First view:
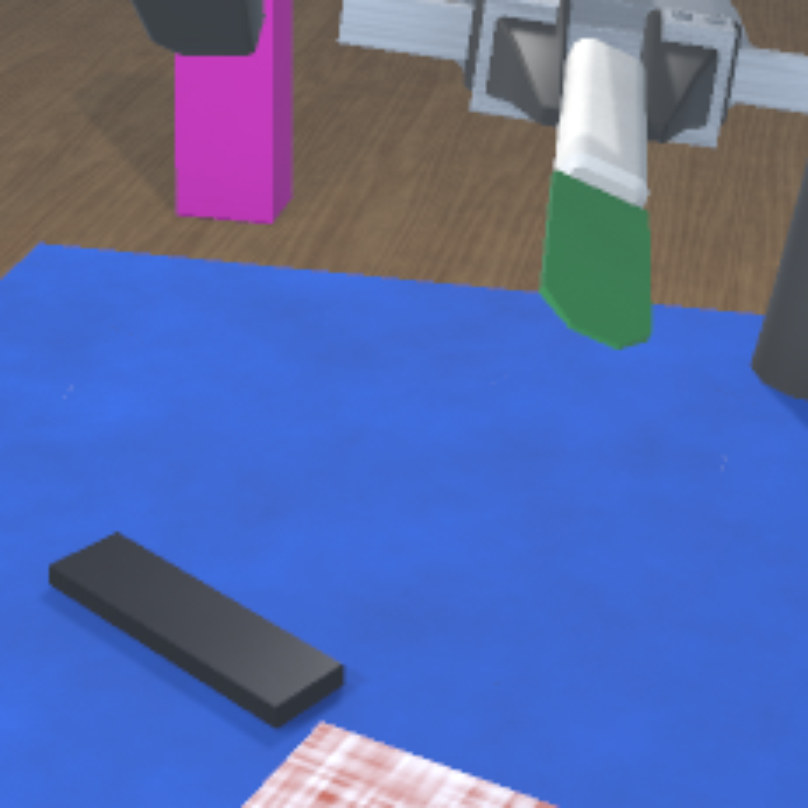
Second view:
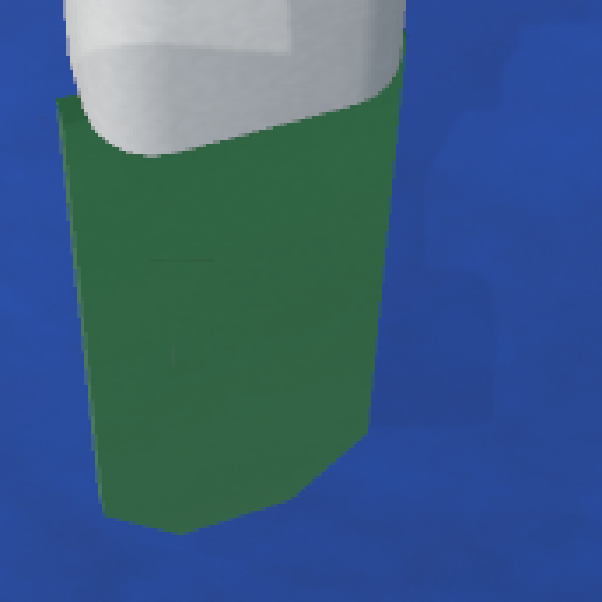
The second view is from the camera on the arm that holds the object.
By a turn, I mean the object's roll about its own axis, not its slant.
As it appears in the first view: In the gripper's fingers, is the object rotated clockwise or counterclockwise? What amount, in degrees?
Clockwise, 17°
